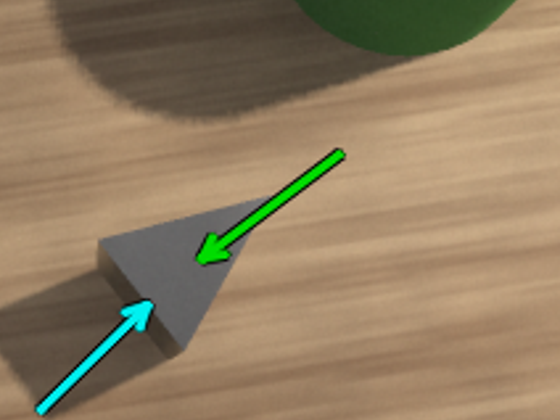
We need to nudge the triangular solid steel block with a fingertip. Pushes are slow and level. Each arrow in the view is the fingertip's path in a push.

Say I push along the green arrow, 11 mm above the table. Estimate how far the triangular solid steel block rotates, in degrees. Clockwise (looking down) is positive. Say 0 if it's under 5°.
0

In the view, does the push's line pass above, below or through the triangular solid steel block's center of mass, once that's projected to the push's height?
Through it

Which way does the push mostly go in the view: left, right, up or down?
left

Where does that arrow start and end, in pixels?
From [339, 154] to [202, 258]
